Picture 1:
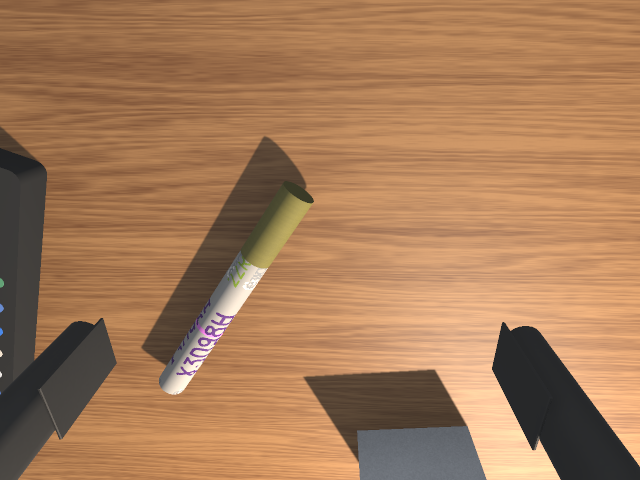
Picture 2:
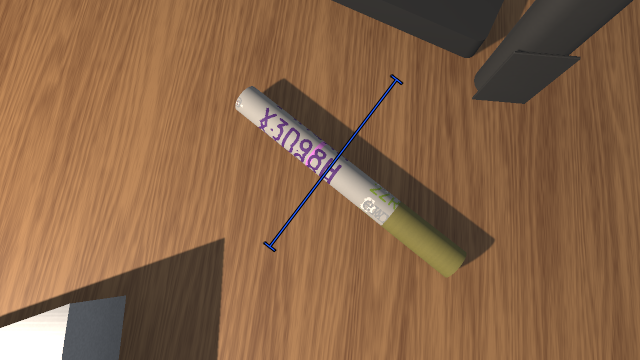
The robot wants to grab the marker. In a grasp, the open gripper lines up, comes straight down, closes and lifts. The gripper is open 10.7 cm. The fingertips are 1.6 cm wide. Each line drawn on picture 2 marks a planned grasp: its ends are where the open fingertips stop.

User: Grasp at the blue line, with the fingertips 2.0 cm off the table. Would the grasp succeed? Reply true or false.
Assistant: false
